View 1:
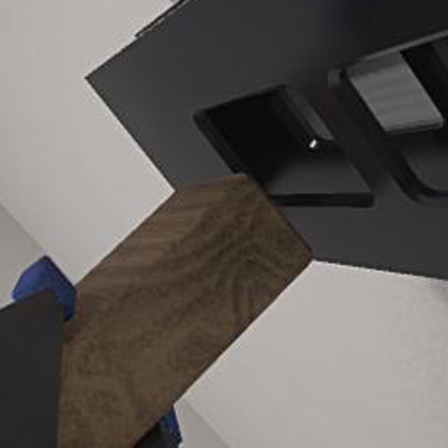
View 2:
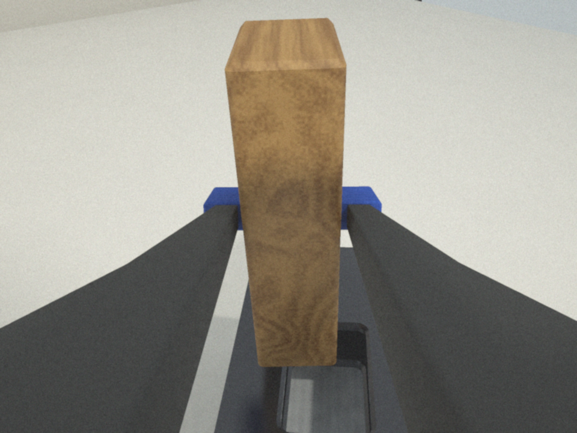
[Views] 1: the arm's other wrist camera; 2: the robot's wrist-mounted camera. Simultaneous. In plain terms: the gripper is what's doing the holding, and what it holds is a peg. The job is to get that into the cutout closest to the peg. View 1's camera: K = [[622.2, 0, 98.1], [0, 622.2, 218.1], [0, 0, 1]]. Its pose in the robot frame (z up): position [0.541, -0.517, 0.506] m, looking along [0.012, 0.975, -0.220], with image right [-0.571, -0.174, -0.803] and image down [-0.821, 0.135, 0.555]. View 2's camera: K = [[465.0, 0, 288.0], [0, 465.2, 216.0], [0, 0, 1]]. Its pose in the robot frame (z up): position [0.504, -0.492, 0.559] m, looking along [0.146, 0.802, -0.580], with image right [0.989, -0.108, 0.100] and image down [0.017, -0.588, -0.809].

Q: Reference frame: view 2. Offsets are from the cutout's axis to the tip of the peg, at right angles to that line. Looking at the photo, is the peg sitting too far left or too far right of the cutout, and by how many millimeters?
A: Too far left, 8.4 mm
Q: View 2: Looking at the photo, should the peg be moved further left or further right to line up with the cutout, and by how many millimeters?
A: Further right, 8.4 mm
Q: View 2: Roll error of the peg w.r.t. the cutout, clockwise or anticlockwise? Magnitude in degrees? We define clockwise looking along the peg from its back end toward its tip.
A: 5° anticlockwise
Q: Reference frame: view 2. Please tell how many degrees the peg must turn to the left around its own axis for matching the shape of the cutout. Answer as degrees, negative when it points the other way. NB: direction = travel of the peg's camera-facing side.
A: +5
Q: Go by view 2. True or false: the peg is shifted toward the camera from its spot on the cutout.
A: False
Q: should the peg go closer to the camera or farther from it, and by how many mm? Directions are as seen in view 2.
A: closer to the camera, 12.1 mm
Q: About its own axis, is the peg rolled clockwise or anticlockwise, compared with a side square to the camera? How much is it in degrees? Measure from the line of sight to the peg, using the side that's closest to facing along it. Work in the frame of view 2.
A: 1° clockwise
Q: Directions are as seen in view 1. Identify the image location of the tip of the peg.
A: [243, 216]
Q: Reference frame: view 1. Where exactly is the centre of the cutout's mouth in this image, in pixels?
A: [272, 154]
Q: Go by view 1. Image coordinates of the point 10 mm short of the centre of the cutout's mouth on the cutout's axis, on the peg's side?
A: [234, 190]
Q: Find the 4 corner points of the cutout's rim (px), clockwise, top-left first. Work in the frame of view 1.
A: [192, 117], [292, 86], [375, 202], [258, 202]
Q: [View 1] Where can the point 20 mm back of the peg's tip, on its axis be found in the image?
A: [172, 284]
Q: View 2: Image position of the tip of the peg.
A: [296, 321]
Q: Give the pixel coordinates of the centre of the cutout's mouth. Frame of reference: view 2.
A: [326, 372]
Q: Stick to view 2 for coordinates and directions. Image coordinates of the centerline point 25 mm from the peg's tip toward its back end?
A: [294, 255]
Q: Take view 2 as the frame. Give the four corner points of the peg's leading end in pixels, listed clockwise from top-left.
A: [267, 286], [324, 285], [331, 364], [262, 365]
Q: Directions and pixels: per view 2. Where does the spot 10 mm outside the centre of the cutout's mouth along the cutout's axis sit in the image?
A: [327, 348]
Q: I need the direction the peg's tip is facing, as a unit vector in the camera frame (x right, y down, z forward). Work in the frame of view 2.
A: [0.04, 0.82, 0.57]
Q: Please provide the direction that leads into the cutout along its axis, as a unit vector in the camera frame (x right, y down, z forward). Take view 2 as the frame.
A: [0.04, 0.82, 0.57]
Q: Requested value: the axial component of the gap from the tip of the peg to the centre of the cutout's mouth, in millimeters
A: 6.9
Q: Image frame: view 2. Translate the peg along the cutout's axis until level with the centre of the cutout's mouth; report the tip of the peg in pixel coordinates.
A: [297, 337]
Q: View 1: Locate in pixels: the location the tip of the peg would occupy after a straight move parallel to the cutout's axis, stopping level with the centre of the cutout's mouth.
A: [266, 193]
